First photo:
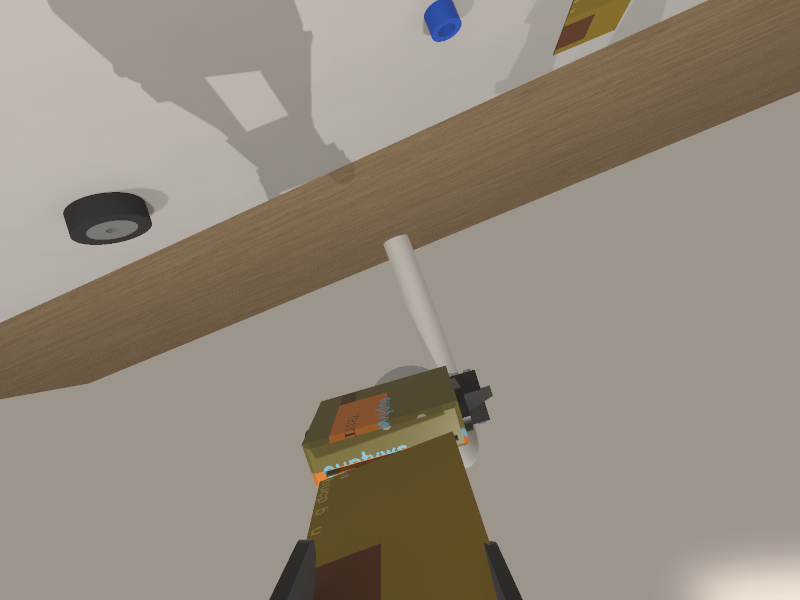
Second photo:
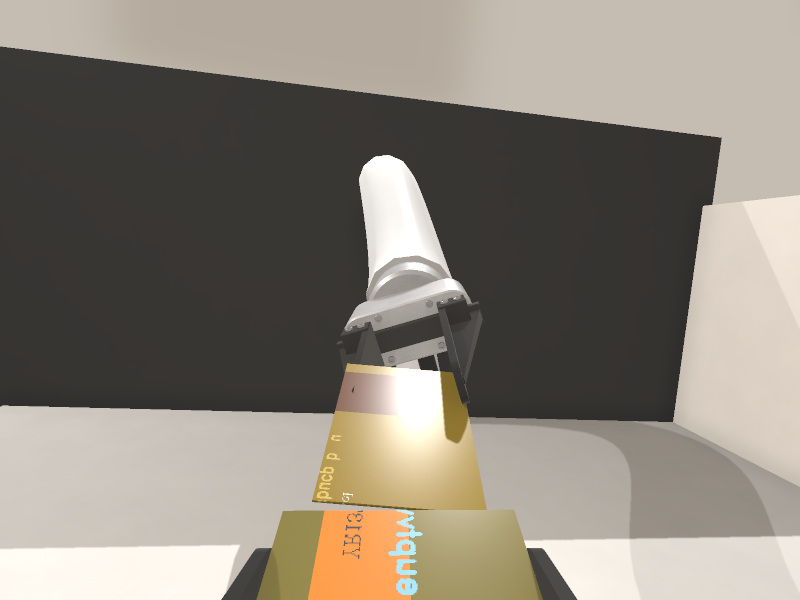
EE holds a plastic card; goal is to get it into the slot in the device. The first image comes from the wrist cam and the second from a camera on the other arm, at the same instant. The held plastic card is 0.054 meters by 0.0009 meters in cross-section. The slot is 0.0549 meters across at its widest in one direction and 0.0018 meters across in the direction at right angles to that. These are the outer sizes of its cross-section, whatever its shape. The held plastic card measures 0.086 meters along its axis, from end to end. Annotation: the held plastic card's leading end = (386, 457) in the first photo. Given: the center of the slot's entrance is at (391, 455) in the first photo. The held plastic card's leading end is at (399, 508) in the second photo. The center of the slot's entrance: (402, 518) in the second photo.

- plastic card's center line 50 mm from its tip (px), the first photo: (388, 549)
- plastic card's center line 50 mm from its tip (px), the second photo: (402, 413)
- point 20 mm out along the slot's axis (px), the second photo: (401, 471)
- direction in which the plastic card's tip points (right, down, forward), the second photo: [-0.02, 0.36, -0.93]
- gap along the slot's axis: 8.3 mm
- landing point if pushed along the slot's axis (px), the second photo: (400, 529)
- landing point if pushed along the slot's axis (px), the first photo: (387, 447)
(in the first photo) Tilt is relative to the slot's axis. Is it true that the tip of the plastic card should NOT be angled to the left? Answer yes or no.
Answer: yes
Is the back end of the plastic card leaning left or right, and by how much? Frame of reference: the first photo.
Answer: Right, 2°
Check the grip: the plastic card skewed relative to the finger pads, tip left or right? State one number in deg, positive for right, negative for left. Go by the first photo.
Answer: -2
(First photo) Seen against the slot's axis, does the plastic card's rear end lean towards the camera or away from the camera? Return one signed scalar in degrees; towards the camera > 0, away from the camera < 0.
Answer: -1
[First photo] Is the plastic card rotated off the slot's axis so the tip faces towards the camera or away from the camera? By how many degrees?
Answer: towards, 1 deg
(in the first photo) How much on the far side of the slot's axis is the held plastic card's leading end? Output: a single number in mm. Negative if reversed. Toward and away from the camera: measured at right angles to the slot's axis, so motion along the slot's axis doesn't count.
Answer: -3.6
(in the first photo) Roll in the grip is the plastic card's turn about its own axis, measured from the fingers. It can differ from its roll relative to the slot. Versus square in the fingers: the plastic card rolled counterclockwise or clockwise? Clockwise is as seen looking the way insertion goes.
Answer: counterclockwise
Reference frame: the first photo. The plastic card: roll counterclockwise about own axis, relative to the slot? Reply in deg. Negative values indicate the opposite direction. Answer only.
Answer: 5
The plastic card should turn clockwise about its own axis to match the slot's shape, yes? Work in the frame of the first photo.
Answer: yes
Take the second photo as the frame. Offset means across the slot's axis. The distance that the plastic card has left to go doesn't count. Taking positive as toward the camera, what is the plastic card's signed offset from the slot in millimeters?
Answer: -4.0 mm
